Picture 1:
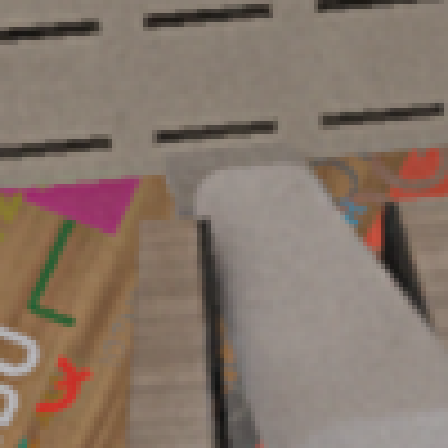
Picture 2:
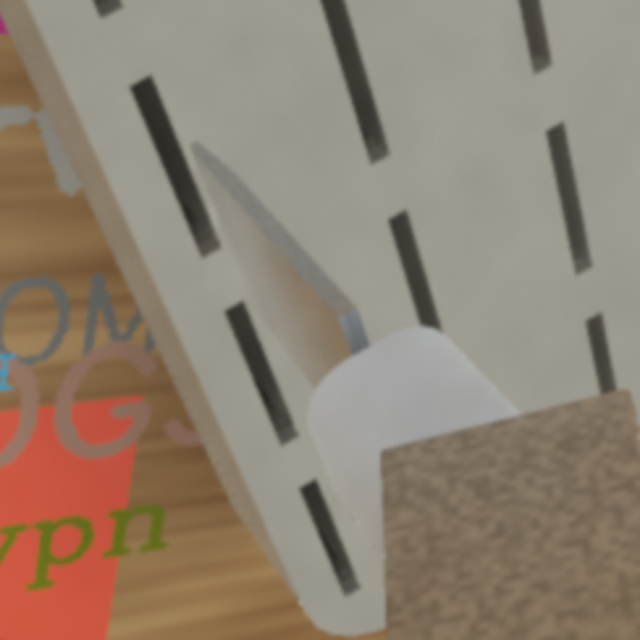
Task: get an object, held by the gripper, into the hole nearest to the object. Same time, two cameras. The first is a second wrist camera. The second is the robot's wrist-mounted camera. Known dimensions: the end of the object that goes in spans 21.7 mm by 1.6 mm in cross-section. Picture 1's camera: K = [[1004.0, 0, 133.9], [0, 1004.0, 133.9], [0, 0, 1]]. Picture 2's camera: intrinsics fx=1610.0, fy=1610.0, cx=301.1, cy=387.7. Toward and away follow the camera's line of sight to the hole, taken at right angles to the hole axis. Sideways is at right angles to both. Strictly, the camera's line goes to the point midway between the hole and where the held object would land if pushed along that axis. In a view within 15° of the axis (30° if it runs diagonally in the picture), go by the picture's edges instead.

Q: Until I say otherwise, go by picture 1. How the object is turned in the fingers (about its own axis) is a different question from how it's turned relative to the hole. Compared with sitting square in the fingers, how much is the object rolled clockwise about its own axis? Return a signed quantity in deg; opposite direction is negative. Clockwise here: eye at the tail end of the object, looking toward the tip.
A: 1

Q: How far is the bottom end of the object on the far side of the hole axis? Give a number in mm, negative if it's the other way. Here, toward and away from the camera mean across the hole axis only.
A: -0.1

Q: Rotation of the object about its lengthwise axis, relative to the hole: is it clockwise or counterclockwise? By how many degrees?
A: 0 degrees
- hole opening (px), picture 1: [216, 132]
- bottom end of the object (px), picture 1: [224, 149]
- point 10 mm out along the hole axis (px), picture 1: [223, 146]
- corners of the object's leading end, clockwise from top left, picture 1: [164, 153], [283, 141], [284, 145], [164, 157]
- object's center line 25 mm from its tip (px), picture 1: [247, 195]
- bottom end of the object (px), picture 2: [226, 226]
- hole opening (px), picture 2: [177, 171]
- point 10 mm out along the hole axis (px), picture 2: [217, 217]
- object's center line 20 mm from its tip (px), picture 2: [320, 336]
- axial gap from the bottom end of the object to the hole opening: 12.2 mm
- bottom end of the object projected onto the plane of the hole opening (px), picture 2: [177, 169]
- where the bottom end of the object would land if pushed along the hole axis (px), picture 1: [215, 131]
